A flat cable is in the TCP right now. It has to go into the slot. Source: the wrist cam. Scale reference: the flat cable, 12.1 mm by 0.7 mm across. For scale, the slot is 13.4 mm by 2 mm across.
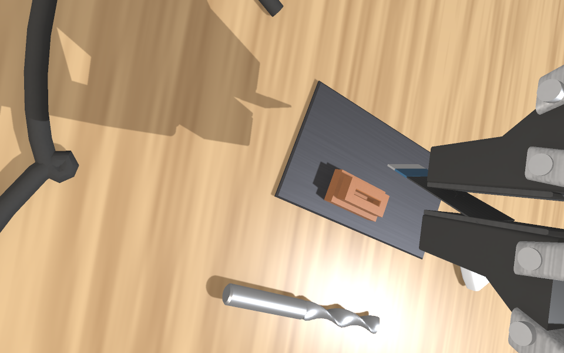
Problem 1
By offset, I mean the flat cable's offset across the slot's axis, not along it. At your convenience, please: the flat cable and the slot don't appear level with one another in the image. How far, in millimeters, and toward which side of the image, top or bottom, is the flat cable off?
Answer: Toward the top, 12.8 mm
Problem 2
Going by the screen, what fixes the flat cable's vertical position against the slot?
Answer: Bring it lower
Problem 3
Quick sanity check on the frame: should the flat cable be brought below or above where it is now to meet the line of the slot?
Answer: Below
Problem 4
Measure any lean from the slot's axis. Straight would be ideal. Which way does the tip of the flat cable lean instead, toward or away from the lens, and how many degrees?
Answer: Away from the lens, 6°
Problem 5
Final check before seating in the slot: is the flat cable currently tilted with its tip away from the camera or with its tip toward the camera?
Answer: It is tilted with its tip 6° away from the camera.
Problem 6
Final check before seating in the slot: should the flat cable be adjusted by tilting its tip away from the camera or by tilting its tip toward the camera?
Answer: It should be adjusted by tilting its tip 6° toward the camera.
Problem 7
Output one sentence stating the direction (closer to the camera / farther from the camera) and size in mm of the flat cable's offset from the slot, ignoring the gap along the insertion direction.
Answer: The flat cable is 6.1 mm closer to the camera.
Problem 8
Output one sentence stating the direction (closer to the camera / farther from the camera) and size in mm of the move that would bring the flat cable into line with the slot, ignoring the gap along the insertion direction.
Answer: Move it 6.1 mm farther from the camera.
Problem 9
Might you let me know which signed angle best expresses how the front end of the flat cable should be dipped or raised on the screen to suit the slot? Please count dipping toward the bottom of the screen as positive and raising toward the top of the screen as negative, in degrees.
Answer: +21°
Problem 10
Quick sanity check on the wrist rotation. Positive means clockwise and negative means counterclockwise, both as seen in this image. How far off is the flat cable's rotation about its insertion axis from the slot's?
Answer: -24°
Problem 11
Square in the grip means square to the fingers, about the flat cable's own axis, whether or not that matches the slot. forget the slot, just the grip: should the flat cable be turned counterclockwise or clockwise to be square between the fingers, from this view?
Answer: clockwise
